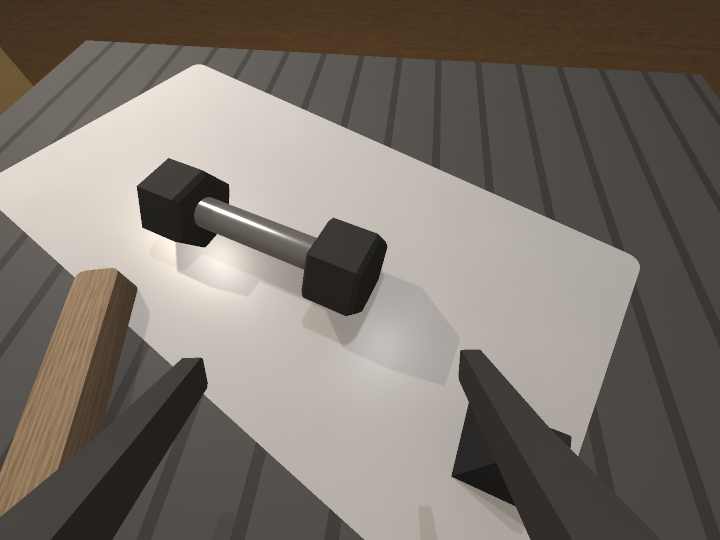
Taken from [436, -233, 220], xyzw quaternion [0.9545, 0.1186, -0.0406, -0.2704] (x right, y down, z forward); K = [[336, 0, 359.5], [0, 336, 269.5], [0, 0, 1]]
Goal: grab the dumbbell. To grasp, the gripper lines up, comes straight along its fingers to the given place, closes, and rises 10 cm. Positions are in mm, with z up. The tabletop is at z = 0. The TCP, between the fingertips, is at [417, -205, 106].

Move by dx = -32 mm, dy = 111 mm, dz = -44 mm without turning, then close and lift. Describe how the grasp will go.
The fingers miss it, and close on air.

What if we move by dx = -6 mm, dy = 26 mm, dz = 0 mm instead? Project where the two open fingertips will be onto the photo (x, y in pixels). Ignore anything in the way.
[225, 300] and [450, 293]

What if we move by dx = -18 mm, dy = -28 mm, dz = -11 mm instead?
[128, 450] and [387, 442]

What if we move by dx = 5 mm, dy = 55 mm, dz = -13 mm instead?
[285, 263] and [475, 257]

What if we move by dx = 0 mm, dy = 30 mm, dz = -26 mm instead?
[260, 321] and [452, 315]

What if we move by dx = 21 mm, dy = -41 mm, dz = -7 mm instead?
[211, 538] and [514, 529]

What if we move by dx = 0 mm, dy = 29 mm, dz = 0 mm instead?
[242, 296] and [466, 289]

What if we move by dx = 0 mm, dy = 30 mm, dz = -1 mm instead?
[244, 294] and [466, 288]

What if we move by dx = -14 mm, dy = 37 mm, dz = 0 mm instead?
[219, 271] and [433, 265]
